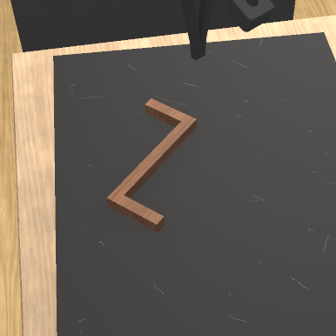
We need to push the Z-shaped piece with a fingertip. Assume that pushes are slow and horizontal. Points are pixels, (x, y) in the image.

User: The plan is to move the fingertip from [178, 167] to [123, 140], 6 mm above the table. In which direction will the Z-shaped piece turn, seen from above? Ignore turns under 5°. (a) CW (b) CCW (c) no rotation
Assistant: b
